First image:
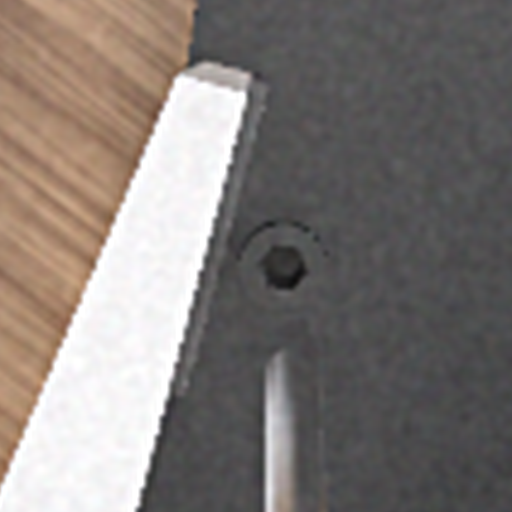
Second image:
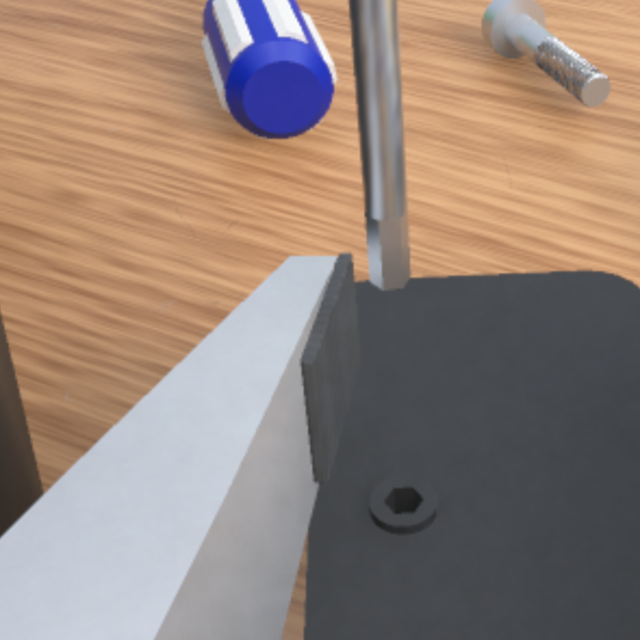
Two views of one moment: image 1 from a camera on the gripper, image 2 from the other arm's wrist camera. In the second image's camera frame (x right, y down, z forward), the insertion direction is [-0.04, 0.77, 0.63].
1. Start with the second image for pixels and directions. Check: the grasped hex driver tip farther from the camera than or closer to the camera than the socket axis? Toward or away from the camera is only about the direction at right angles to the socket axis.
Farther

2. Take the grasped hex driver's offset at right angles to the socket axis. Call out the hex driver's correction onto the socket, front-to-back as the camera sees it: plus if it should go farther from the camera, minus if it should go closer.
-3.2 mm

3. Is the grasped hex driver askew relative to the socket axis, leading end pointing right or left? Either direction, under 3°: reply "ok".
ok
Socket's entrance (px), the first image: (283, 267)
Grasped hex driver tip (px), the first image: (290, 340)
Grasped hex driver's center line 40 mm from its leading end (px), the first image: (295, 497)
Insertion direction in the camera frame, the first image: [0.00, -0.46, 0.89]
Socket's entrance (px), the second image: (403, 500)
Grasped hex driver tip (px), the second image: (390, 280)
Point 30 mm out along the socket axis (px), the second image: (395, 326)
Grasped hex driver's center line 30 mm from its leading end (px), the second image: (375, 40)
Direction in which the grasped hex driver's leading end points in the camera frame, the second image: [-0.03, 0.77, 0.64]
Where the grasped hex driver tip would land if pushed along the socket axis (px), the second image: (401, 483)
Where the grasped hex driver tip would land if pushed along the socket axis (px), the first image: (285, 238)
